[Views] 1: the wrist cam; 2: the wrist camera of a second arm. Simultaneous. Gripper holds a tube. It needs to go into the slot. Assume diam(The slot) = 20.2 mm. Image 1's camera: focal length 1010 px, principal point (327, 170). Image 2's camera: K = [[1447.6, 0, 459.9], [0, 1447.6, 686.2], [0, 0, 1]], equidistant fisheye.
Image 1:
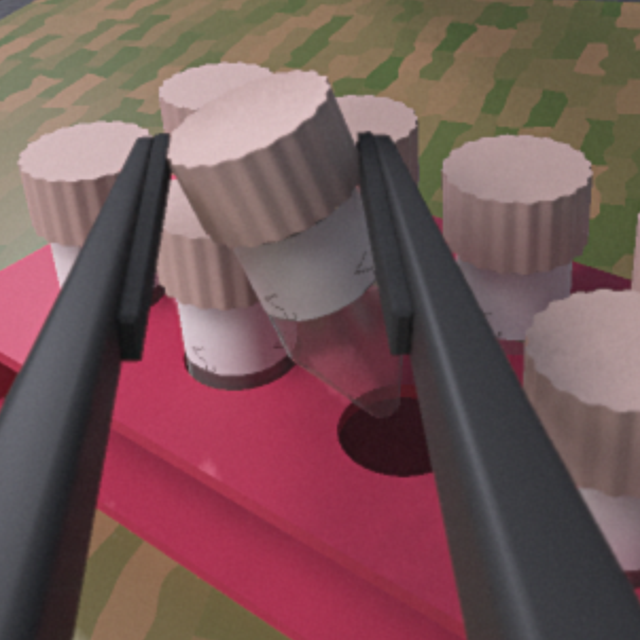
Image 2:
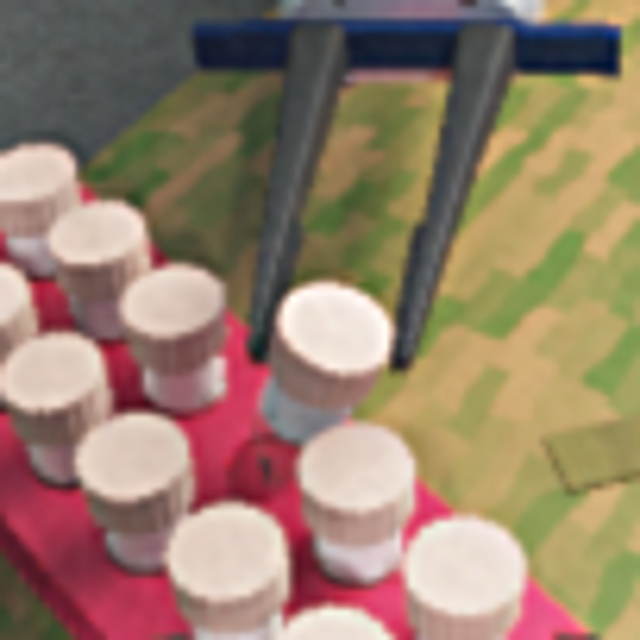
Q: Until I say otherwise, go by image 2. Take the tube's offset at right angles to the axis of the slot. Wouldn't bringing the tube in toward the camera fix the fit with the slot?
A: No

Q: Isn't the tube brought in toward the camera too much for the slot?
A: Yes

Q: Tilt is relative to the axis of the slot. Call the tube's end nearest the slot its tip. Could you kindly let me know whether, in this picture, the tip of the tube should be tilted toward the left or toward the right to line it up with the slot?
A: The tip should be tilted toward the right.

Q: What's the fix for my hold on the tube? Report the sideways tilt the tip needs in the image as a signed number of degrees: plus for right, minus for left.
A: 17°

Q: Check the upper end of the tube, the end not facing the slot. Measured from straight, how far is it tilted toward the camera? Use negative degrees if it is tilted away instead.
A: 5°

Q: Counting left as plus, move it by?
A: 1 mm

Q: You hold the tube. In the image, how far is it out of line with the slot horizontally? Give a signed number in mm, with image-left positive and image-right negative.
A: -1 mm
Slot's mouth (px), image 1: (403, 428)
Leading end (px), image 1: (384, 406)
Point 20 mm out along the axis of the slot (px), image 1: (399, 321)
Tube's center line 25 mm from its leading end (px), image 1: (325, 283)
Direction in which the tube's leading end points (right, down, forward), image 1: [0.37, 0.82, 0.44]
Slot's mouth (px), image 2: (268, 467)
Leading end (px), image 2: (274, 479)
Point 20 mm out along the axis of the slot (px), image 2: (261, 409)
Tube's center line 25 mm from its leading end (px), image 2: (301, 413)
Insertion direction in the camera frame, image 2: [-0.04, 0.52, 0.85]
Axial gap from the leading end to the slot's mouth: 1 mm
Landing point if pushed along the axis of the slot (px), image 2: (274, 481)
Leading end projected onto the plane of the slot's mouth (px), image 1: (385, 411)
